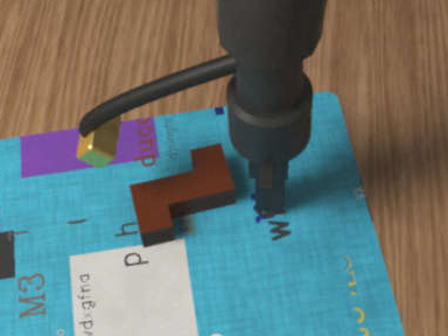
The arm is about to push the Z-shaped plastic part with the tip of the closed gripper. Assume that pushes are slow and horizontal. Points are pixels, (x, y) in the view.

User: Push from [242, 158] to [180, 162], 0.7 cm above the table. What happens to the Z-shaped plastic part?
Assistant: It slides, and turns counterclockwise by about 35° (seen from above).
